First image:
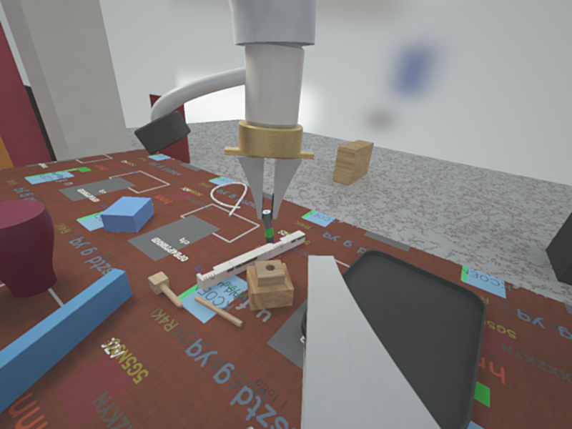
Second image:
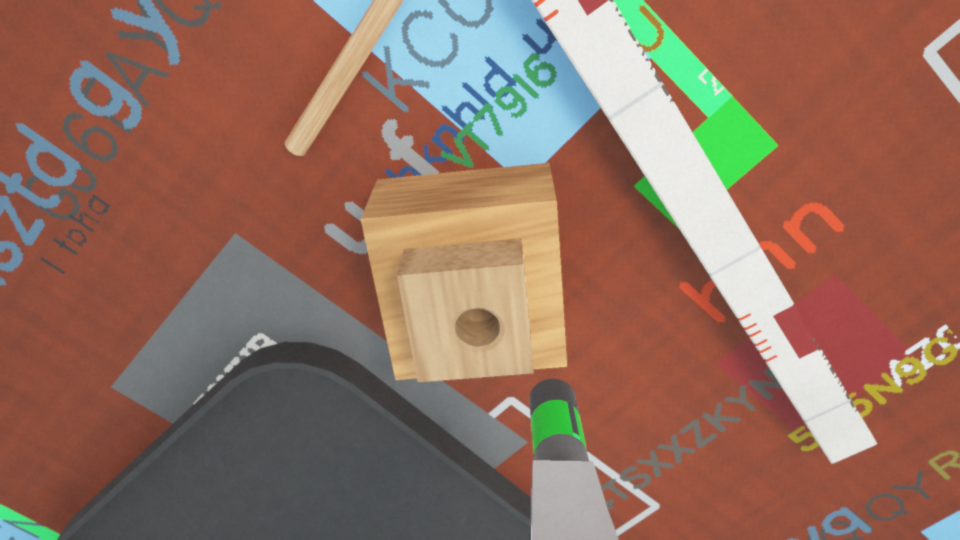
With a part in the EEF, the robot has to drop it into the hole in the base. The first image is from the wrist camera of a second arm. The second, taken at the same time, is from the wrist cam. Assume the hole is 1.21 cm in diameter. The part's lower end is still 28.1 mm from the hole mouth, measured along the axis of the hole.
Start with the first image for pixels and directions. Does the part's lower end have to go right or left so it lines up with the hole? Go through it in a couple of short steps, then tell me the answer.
Tip at [270, 241], hole at [270, 267]
Gap along the axis ≈ 28.1 mm
Pushed straight in, it lands at [269, 258]
Its miss has a component of 1.8 px left
Scale that way ≈ 0.75 px/mm
Offset = 1.8 / 0.75 = 2.4 mm
So: Right
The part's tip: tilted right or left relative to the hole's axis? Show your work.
Tip at [270, 241]
30 mm back along its center line: [267, 221]
If it were straight, that would be at [271, 221]
The difference has a component of 3.7 px left
At about 0.8 px/mm, that's 3.7 / 0.8 = 4.6 mm
Its back end leans asin(4.6 / 30) = 9° that way, so its tip points right
So: Right
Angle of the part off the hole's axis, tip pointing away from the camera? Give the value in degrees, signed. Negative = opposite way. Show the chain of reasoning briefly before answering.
If it were straight, the part would be seen about 56° from end-on
It's seen about 56° from end-on
Its back end leans 56 - 56 = 0°
So: 0
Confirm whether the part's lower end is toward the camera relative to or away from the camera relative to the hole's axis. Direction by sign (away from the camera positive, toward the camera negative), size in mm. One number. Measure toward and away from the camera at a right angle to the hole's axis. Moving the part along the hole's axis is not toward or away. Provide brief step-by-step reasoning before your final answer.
The first image: tip at [270, 241], hole at [270, 267]
The second image: tip at [552, 398], hole at [477, 330]
Let g be the gap along the axis, d the offset away from the first image's camera, and s the offset to the right in the first image
s ≈ -2.4 mm
In the first image it looks 32.8 mm out along the axis: 0.77 g + 0.64 d = 32.8
In the second image it looks 17.6 mm across the axis (right is positive): 1.0 d - 0.06 s = 17.6
Solving: g = 28.1 mm, d = 17.5 mm
So: 17.5
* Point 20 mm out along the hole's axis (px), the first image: [271, 254]
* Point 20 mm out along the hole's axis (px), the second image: [475, 377]
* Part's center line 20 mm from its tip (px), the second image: [559, 450]
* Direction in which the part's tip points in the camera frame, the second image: [0.02, -0.34, 0.94]
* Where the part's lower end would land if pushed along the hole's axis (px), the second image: [544, 328]
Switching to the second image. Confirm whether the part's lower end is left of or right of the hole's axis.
Right
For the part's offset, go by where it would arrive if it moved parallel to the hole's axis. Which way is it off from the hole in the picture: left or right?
Right
